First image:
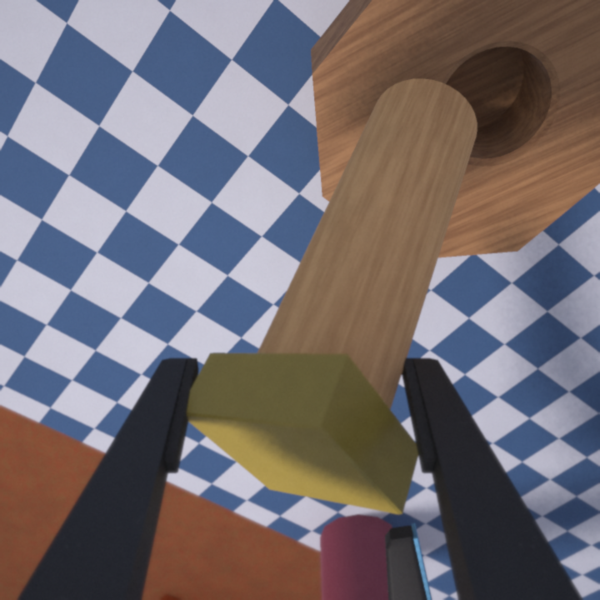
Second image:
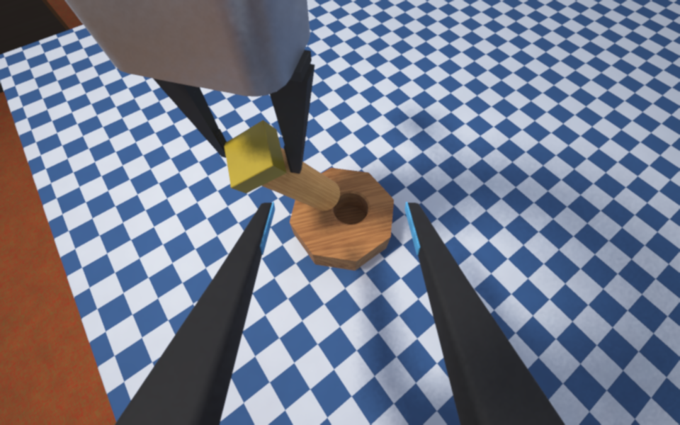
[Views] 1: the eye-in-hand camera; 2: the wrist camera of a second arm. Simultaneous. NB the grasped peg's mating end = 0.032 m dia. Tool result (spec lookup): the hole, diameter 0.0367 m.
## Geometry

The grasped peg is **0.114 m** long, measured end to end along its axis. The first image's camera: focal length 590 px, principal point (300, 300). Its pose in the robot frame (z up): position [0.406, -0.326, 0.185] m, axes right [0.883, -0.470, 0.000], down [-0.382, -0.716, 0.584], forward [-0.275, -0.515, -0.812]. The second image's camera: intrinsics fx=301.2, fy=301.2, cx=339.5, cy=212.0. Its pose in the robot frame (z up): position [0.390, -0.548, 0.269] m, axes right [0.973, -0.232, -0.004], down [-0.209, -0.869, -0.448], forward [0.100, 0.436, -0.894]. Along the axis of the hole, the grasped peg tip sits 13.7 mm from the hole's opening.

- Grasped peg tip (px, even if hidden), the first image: (425, 121)
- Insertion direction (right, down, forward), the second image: [0.00, 0.45, 0.89]
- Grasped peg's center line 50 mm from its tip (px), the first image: (378, 239)
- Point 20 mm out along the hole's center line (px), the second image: (351, 198)
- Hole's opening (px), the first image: (495, 107)
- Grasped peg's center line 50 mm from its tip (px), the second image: (299, 181)

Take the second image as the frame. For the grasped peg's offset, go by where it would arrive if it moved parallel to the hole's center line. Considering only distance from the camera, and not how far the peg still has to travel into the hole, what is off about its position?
It is too far from the camera
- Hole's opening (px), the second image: (350, 207)
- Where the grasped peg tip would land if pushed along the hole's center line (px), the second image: (327, 202)

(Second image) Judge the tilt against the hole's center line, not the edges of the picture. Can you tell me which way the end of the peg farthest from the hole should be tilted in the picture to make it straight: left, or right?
Right

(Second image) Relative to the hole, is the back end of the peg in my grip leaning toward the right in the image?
No

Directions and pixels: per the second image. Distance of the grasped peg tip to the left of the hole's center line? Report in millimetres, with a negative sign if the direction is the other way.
24.5

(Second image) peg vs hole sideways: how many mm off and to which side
24.5 mm, left
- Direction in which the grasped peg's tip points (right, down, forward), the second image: [0.43, 0.19, 0.88]

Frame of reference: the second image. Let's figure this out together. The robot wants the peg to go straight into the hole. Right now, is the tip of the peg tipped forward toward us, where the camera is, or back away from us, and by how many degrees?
Back away from us, 14 degrees.

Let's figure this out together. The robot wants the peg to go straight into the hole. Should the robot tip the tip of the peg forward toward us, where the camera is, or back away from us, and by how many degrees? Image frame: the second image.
Forward toward us, 14 degrees.
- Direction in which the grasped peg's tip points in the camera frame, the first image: [0.35, -0.77, 0.53]
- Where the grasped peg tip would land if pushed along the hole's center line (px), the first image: (417, 107)
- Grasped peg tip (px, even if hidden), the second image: (326, 195)
